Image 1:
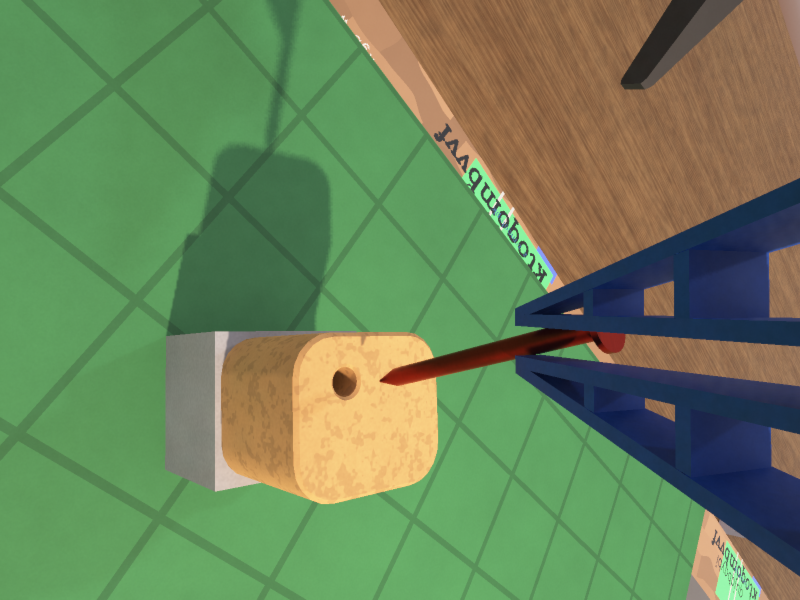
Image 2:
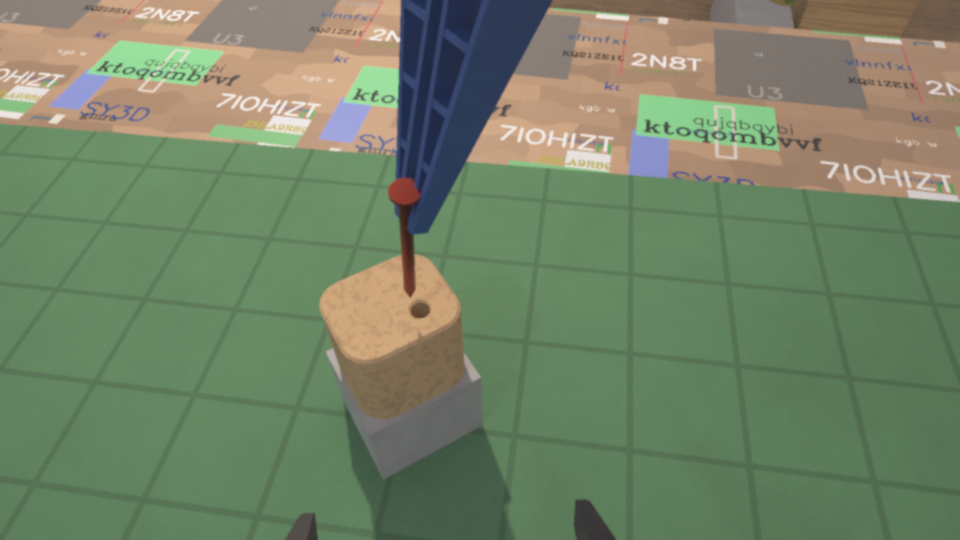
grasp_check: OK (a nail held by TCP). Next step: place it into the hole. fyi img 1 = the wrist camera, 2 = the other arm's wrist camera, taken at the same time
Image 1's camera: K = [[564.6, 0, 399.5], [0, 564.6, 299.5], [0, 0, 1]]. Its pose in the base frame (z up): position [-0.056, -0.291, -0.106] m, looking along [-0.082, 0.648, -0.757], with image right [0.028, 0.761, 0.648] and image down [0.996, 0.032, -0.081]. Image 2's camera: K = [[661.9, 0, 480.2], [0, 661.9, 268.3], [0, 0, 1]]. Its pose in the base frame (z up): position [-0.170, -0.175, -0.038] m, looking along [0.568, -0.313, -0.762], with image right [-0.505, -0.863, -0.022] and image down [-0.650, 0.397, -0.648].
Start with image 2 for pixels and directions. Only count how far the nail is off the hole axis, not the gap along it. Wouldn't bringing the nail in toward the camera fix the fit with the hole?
No
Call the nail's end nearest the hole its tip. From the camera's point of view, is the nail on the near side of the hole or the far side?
The near side.
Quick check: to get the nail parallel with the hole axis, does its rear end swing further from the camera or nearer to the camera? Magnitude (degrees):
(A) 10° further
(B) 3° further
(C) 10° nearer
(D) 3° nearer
A
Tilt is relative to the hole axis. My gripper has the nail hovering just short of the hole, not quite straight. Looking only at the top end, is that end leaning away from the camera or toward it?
Toward the camera.
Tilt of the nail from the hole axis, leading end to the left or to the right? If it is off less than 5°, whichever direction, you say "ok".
ok
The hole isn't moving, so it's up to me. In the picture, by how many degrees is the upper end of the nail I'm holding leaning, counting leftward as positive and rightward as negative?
-3°
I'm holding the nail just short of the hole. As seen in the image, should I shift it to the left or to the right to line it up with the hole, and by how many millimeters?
To the right, 2.5 mm
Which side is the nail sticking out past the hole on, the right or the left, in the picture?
left
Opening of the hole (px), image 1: (346, 381)
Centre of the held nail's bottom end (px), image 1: (380, 381)
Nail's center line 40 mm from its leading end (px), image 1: (535, 342)
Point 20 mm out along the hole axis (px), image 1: (407, 385)
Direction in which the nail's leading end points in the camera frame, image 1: [-0.64, 0.25, 0.73]
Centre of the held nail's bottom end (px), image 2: (410, 297)
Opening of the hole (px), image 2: (420, 309)
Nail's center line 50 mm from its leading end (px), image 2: (405, 198)
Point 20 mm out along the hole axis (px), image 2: (414, 268)
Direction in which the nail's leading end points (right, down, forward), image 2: [-0.07, 0.52, 0.85]
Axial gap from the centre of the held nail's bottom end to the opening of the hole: 8.4 mm
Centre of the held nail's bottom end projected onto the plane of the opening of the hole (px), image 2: (412, 313)
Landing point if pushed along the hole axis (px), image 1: (356, 379)
